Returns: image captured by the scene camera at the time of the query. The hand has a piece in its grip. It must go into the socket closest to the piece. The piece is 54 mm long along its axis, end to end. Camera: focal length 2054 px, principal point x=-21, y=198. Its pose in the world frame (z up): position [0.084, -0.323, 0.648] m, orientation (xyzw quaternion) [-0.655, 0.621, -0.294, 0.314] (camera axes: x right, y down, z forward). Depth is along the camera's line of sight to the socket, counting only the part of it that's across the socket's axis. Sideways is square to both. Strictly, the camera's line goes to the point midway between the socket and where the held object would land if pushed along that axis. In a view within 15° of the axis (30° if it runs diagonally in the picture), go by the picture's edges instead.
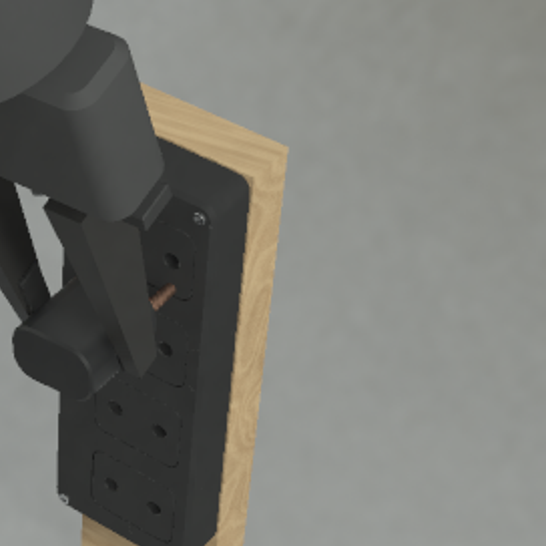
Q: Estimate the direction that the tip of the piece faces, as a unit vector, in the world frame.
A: [0.82, -0.58, 0.00]
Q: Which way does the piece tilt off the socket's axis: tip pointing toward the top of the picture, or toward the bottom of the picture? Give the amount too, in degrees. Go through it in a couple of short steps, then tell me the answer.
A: Tip at x=147, y=277
50 mm back along its center line: x=57, y=358
If it were straight, that would be at x=57, y=358
The difference has a component of 0.0 px toward the bottom of the picture
At about 3.16 px/mm, that's 0.0 / 3.16 = 0.0 mm
Its back end leans asin(0.0 / 50) = 0° that way
Answer: 0°
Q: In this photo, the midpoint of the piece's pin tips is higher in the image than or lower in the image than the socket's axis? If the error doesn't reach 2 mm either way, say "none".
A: lower
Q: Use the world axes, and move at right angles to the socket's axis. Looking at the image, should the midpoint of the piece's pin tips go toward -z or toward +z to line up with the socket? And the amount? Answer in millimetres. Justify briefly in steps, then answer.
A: Move toward the bottom of the picture ≈ -6.9 mm, along [-0.49, -0.69, -0.53]
Move away from the viewer ≈ -7.4 mm, along [0.31, 0.43, -0.85]
z: -6.9 × -0.53 + -7.4 × -0.85 = 9.9 mm
Answer: +z, 9.9 mm
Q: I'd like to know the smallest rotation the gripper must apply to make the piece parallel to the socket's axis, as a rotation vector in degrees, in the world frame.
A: [0, 0, 0]
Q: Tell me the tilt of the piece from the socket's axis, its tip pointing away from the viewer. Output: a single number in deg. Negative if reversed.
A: 0
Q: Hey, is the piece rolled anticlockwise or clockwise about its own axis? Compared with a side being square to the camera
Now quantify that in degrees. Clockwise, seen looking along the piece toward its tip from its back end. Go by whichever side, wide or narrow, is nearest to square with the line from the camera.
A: anticlockwise, 35°
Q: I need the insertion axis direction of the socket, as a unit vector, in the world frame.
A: [0.82, -0.58, 0.00]
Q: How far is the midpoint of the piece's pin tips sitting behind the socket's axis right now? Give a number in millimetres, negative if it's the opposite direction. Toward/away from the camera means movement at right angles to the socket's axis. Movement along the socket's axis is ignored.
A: 7.4
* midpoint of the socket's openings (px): x=147, y=249
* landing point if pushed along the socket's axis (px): x=150, y=274
